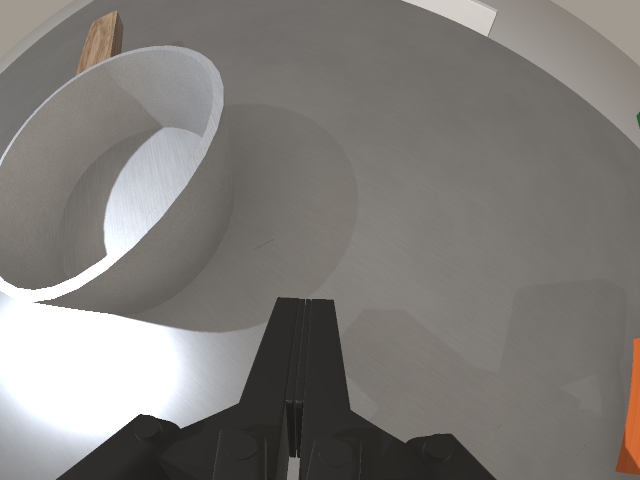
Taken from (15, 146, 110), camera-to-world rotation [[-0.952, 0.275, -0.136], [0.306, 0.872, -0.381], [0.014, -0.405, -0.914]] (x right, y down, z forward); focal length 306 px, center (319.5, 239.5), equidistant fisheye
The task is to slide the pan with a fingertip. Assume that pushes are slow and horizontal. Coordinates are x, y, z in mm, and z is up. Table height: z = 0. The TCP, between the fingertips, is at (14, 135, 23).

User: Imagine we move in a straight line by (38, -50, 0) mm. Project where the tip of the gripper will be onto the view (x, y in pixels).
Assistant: (163, 217)

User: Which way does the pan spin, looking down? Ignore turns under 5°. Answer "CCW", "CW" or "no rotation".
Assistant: no rotation

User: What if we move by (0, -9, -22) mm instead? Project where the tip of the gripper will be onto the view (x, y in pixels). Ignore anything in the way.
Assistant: (299, 312)
